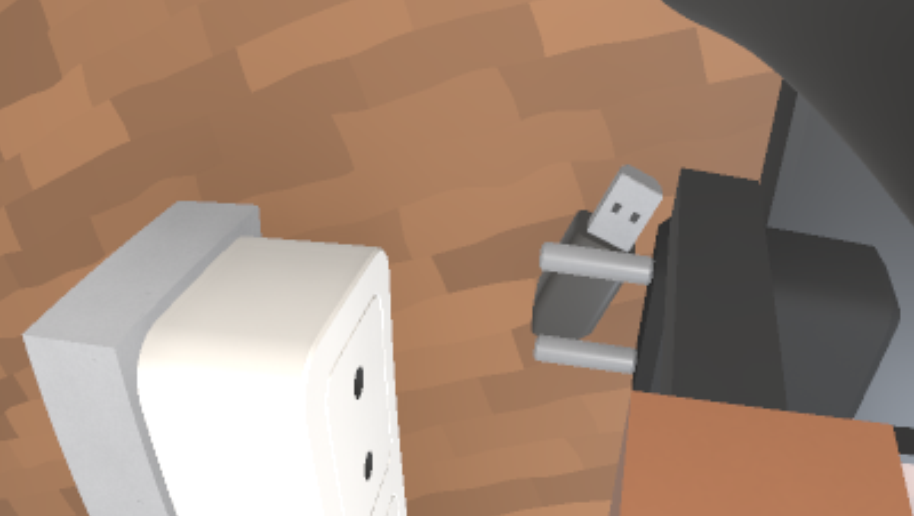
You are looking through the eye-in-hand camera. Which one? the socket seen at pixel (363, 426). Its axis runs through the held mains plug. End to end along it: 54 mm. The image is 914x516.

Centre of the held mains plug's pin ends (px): [537, 303]
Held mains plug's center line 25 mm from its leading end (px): [692, 326]
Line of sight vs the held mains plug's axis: 84°
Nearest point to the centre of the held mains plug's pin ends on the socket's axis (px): [528, 444]
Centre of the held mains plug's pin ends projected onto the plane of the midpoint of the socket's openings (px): [357, 285]
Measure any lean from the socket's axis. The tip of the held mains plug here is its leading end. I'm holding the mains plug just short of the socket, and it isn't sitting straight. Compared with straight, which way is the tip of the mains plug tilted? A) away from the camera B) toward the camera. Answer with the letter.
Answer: A
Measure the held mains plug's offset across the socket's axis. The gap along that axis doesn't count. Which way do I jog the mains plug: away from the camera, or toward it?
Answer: away
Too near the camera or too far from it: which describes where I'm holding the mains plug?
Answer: Too near the camera.
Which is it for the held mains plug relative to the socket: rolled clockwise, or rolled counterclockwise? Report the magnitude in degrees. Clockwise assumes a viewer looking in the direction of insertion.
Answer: 11° counterclockwise
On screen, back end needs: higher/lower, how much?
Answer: Higher, 3°
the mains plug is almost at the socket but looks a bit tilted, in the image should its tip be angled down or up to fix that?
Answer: its tip should be angled down.
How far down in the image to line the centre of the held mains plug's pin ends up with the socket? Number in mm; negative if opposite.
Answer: 23.5
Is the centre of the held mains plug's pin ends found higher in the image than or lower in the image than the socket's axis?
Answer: Higher
